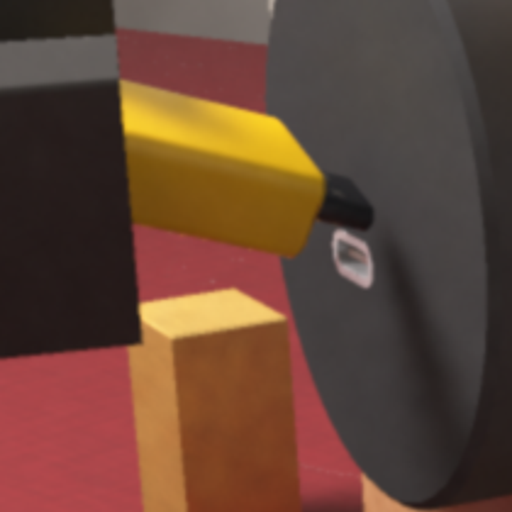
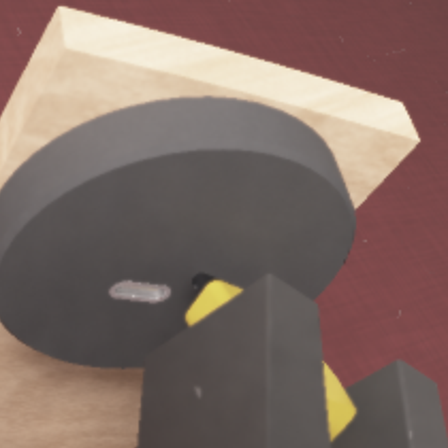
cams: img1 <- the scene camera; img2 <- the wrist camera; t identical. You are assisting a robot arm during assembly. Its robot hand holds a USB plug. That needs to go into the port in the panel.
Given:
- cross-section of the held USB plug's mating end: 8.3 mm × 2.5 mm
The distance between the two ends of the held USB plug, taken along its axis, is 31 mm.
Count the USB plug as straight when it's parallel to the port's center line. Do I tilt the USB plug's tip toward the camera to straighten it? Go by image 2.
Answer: Yes.
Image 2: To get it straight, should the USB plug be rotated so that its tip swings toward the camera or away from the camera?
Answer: Toward the camera
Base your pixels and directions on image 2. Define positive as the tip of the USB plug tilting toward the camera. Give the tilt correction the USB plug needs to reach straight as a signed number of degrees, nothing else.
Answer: 14
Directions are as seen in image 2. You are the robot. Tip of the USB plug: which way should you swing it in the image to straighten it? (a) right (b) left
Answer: a
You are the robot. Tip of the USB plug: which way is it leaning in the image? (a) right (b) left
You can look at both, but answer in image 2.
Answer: b
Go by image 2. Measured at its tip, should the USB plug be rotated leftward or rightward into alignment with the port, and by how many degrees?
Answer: Rightward, 14°
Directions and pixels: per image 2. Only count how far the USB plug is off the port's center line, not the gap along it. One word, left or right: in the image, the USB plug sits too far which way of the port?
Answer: right
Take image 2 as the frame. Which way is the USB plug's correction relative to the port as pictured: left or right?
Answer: Left
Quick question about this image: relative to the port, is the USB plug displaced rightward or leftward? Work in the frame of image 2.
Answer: It's displaced rightward.
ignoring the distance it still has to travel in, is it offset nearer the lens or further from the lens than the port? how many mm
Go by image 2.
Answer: nearer the lens, 1 mm
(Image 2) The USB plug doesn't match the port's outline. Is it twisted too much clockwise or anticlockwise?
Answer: clockwise
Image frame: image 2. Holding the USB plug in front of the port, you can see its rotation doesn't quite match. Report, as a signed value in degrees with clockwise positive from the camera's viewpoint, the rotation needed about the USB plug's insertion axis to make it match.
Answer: -15 degrees
